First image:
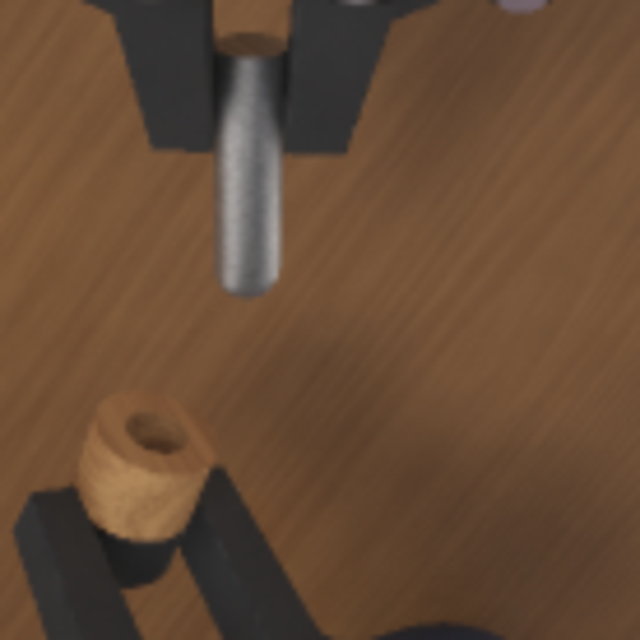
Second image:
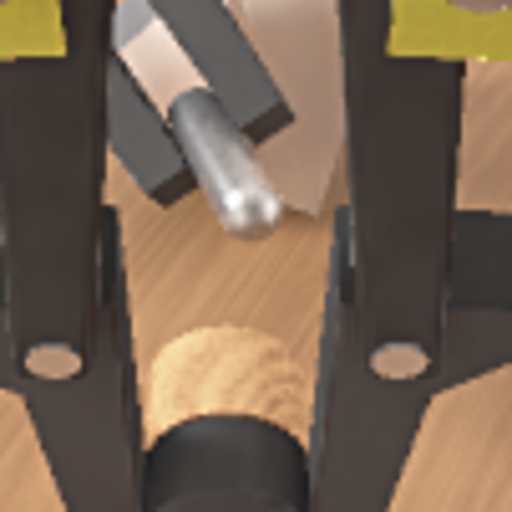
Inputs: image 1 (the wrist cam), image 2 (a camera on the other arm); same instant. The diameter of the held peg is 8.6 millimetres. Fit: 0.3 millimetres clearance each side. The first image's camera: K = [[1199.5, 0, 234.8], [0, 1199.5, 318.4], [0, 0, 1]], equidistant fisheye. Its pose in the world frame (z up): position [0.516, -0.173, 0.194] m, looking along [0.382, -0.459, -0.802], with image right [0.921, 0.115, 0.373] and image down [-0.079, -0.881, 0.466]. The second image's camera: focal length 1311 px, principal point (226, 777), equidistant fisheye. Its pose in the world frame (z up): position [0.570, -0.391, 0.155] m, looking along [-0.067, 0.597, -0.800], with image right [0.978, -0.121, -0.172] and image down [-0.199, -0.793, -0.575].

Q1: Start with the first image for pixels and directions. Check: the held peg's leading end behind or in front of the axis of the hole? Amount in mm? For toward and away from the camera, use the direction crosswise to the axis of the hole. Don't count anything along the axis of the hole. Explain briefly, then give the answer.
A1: The first image: tip at (245, 293), hole at (156, 431)
The second image: tip at (260, 227), hole at (226, 381)
Let g be the gap along the axis, d the offset away from the first image's camera, and s the offset to the right in the first image
s ≈ 4.6 mm
In the first image it looks 20.9 mm out along the axis: 0.79 g + 0.61 d - 0.01 s = 20.9
In the second image it looks 20.1 mm out along the axis: 0.73 g - 0.52 d + 0.45 s = 20.1
Solving: g = 25.6 mm, d = 1.2 mm
Answer: 1.2 mm behind
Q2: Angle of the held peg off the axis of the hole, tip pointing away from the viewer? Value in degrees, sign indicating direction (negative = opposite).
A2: 4
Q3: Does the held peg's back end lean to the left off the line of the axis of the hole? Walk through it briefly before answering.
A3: Tip at (245, 293)
30 mm back along its center line: (250, 79)
If it were straight, that would be at (324, 90)
The difference has a component of 73.3 px to the left
At about 8.43 px/mm, that's 73.3 / 8.43 = 8.7 mm
Its back end leans asin(8.7 / 30) = 17° that way, so its tip points to the right
Answer: Yes
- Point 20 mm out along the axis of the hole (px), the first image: (198, 319)
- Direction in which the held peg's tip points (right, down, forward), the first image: [-0.02, 0.83, 0.55]
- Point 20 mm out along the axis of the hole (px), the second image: (226, 267)
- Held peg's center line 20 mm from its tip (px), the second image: (220, 156)
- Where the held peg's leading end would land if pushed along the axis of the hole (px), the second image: (263, 368)
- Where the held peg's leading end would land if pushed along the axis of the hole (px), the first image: (188, 438)
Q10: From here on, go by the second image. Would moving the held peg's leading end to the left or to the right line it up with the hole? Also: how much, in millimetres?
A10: 4.3 mm left
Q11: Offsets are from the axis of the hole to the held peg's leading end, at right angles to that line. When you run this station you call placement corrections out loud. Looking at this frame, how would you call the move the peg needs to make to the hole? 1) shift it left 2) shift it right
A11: 1
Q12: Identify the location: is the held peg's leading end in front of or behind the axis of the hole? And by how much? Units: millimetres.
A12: 2.1 mm in front
